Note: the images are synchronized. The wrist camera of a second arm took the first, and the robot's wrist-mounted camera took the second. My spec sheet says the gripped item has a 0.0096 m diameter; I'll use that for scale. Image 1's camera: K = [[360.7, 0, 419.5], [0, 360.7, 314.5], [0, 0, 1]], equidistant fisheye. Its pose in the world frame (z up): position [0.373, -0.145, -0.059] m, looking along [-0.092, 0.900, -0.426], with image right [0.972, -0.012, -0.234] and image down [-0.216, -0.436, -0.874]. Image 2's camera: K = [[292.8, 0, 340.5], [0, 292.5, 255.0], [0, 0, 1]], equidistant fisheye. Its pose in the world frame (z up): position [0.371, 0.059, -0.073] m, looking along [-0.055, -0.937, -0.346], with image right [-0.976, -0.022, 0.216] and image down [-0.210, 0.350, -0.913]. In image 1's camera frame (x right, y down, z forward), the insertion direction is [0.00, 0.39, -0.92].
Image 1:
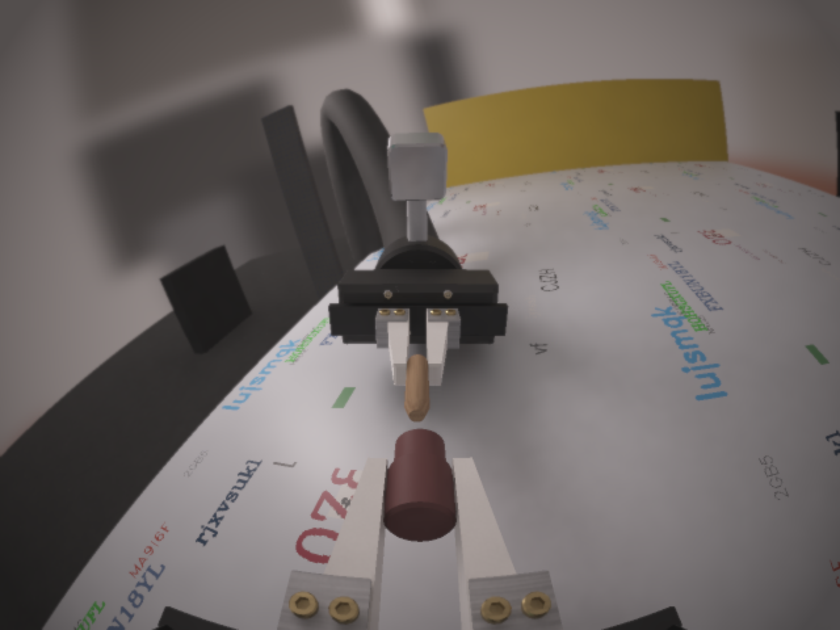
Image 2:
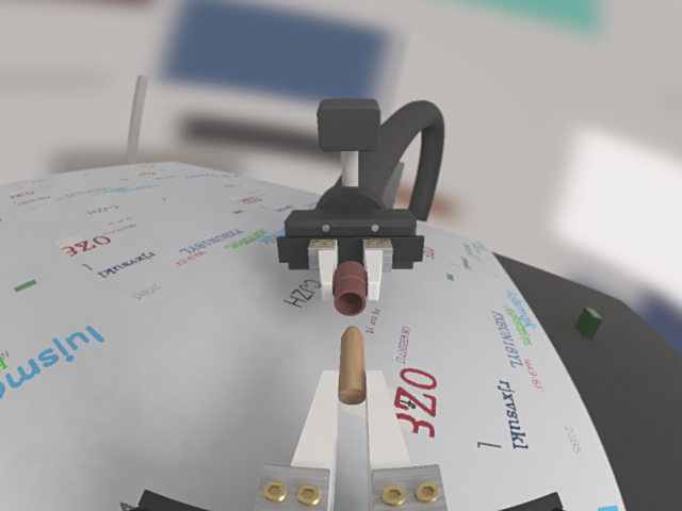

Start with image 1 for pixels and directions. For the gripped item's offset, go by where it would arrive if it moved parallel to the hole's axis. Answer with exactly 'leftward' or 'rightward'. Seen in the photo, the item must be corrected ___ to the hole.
rightward

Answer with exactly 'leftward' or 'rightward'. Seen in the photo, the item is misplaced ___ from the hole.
leftward

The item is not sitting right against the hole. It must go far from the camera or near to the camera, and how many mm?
Near to the camera, by 2.5 mm.

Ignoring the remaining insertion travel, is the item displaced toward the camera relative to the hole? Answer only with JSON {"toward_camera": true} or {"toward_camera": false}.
{"toward_camera": false}

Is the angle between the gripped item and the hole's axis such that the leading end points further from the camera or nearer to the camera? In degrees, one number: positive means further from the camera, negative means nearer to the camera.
0.0

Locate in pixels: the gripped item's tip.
(416, 416)

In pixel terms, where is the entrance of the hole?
(420, 446)

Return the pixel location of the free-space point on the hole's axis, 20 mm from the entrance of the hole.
(420, 408)

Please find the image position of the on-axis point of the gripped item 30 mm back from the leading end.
(417, 372)

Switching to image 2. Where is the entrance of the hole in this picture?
(350, 303)

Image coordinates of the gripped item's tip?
(352, 330)

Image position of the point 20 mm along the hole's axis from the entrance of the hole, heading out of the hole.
(349, 328)

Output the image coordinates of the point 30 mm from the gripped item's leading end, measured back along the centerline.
(352, 381)

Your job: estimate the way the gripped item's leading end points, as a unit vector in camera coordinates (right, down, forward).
[0.03, -0.40, 0.92]

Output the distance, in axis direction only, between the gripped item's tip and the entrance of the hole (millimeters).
18.5 mm

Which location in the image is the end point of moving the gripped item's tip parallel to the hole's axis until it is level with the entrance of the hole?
(352, 307)

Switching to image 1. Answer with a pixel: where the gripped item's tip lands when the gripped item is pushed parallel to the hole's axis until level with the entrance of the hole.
(416, 451)
